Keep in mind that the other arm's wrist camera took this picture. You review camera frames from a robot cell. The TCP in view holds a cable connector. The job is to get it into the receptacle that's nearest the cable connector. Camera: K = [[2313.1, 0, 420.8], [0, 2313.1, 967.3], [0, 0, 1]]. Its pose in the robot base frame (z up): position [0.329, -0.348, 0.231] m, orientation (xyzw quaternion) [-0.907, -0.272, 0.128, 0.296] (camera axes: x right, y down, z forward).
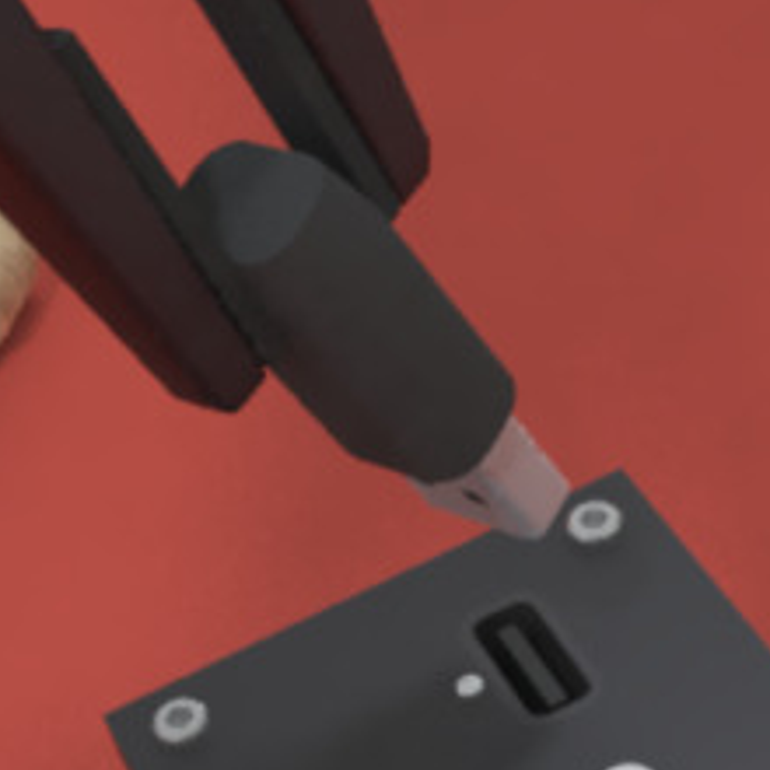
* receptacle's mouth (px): (530, 658)
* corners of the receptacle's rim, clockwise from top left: (466, 626), (527, 597), (596, 691), (534, 722)
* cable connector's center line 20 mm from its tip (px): (366, 342)
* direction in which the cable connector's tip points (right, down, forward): [0.49, 0.37, 0.79]
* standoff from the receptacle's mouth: 19 mm
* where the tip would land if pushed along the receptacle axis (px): (531, 658)
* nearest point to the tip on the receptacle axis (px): (496, 494)
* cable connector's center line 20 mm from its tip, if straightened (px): (454, 286)
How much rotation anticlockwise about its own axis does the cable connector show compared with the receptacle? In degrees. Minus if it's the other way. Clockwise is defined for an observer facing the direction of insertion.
25
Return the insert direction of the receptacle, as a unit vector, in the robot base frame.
[0.06, 0.10, -0.99]
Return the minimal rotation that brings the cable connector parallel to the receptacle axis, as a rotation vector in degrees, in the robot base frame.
[-18, 11, 0]
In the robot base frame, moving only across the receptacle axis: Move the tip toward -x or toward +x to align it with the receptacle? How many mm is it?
0 mm
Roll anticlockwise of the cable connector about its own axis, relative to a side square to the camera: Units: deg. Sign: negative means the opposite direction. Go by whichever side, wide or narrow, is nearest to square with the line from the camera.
23
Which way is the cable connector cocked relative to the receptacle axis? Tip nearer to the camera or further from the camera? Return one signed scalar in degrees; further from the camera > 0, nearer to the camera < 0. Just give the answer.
6
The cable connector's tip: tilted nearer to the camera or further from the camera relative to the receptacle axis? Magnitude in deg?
6° further
